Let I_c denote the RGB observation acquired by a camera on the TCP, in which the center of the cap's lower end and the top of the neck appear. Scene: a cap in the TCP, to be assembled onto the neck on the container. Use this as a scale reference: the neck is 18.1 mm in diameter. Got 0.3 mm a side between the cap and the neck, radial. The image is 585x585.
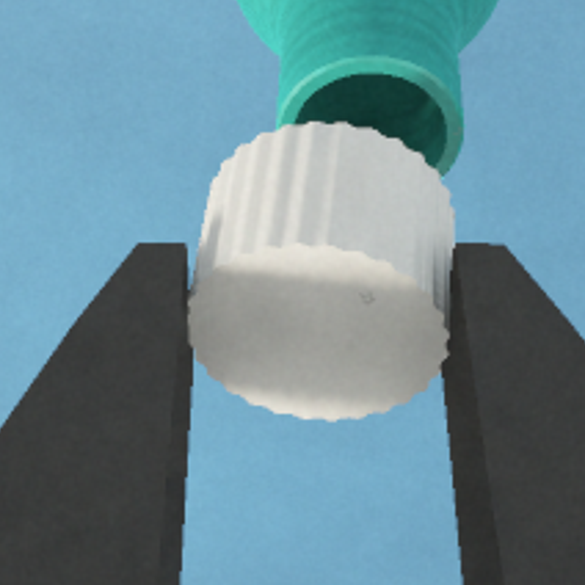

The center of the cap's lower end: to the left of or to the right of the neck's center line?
Left
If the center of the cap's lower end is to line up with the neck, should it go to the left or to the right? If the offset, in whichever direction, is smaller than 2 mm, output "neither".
Right
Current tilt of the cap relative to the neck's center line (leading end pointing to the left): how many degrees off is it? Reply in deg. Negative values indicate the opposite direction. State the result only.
-4
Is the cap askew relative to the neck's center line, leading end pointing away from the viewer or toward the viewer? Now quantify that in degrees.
Toward, 3°
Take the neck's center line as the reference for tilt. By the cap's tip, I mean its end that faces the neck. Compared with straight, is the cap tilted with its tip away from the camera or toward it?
It's tilted with its tip toward the camera.
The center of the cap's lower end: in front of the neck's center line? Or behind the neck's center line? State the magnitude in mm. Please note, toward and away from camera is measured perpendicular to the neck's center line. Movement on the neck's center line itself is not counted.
Behind, 3.0 mm
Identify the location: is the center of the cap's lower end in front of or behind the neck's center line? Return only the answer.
Behind
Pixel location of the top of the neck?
x=369, y=136
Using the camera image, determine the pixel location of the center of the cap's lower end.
x=330, y=216
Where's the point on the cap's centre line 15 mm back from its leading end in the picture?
x=315, y=335
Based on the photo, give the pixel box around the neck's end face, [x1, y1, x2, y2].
[276, 58, 463, 207]
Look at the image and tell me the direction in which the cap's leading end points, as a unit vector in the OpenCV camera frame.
[0.11, -0.74, 0.66]
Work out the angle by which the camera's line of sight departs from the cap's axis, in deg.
44°
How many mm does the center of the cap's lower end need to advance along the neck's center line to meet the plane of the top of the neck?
8.2 mm
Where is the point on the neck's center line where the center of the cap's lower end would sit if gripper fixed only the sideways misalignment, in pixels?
x=370, y=191
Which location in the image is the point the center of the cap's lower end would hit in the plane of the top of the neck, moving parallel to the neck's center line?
x=331, y=161
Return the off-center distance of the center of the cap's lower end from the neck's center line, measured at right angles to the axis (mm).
4.8 mm
